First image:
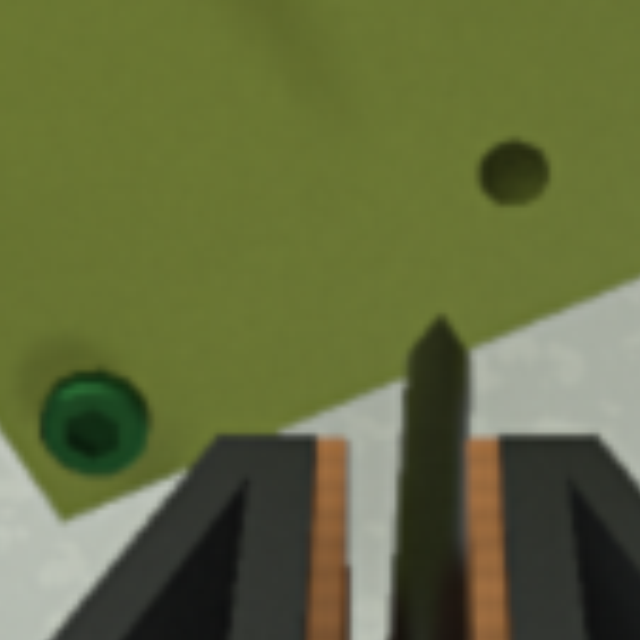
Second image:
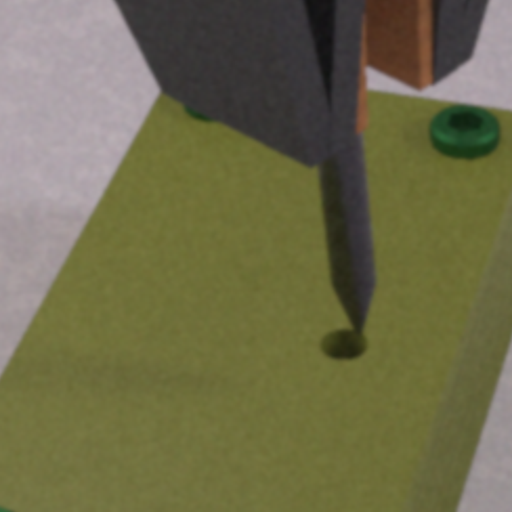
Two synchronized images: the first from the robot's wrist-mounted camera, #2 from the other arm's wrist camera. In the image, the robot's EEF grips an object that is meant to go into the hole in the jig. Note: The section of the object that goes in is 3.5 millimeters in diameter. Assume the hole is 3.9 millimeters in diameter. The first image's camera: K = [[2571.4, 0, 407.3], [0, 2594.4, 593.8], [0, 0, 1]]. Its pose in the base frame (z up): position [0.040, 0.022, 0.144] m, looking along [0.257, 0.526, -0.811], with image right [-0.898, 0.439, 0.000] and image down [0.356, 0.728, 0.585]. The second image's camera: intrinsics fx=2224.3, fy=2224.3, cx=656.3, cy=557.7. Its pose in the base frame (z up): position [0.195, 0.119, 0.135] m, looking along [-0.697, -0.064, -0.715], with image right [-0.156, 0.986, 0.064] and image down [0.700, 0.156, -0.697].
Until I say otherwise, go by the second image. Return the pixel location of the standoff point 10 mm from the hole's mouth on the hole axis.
(339, 244)
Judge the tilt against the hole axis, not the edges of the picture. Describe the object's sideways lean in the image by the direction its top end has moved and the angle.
Left, 3°
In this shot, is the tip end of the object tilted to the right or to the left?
It's tilted to the right.
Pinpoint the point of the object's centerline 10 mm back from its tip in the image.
(348, 228)
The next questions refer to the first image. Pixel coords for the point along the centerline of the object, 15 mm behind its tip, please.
(434, 465)
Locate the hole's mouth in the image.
(513, 173)
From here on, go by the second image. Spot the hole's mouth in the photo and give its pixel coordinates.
(344, 344)
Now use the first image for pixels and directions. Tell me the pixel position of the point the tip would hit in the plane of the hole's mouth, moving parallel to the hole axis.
(439, 260)
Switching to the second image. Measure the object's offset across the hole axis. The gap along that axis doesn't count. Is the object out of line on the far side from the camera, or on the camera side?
On the camera side, 6.4 mm.
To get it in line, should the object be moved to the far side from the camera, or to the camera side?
To the far side from the camera, 6.4 mm.
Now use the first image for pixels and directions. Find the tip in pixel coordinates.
(441, 318)
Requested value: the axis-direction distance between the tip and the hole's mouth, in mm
6.4
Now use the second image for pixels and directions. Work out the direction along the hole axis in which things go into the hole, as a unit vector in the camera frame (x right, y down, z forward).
[-0.06, 0.70, 0.71]
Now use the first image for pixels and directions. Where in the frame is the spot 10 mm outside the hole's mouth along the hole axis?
(520, 264)
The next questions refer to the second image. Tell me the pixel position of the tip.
(359, 334)
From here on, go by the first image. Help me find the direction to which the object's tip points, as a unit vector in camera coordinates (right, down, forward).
[0.03, -0.55, 0.83]
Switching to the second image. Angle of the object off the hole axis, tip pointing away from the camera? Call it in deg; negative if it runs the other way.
0
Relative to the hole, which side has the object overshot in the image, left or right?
Right
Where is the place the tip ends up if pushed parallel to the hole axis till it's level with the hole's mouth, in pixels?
(361, 397)
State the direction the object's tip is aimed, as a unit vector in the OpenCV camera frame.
[-0.01, 0.69, 0.72]
